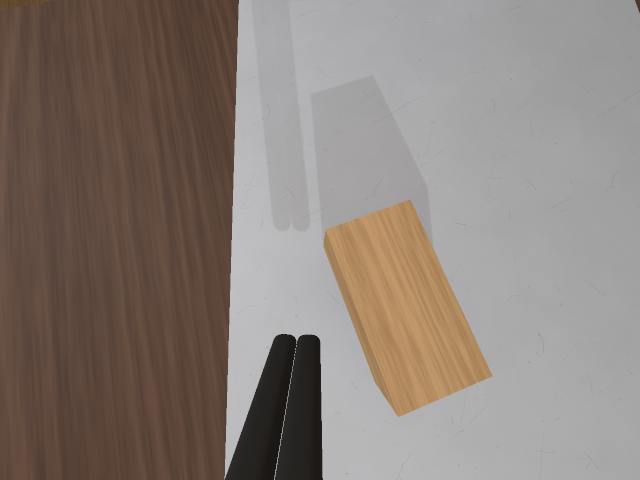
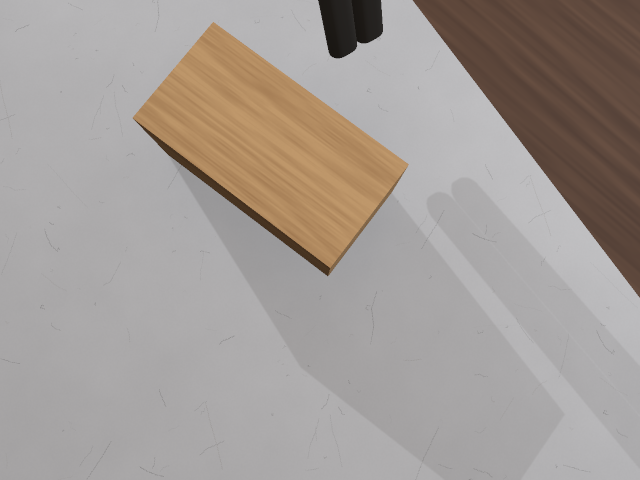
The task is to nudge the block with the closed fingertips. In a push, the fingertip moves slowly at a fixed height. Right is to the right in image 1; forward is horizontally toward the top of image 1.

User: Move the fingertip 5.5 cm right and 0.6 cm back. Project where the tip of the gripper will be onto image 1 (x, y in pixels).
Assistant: [397, 352]

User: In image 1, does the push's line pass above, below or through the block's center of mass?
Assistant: Below it

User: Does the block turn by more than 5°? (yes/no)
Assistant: yes

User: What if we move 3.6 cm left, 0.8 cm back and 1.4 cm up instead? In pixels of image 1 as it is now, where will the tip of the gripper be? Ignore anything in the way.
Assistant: [221, 363]

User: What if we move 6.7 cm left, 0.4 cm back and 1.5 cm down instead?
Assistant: [187, 342]

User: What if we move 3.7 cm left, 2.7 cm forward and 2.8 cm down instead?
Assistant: [246, 291]
